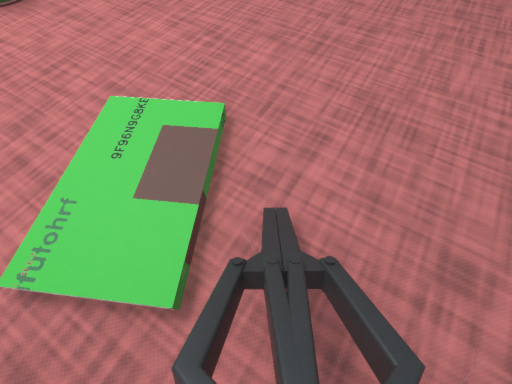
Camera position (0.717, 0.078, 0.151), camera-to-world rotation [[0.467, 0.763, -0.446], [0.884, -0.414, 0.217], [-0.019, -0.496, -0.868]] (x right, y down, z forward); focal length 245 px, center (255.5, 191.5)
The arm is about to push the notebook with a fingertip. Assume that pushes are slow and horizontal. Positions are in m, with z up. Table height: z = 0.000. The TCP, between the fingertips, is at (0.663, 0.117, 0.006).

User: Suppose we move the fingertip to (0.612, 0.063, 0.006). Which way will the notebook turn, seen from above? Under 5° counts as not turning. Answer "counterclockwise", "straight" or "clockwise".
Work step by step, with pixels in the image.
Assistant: The push goes from (275, 214) to (170, 188).
In the image, it goes mostly left.
The center of mass is at (137, 180).
The push's line passes through the center of mass.
Pushing left, through the center of mass, slides it with almost no turn.
Answer: straight

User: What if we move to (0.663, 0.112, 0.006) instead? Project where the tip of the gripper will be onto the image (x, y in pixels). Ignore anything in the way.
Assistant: (268, 217)

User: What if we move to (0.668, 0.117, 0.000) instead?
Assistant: (278, 223)
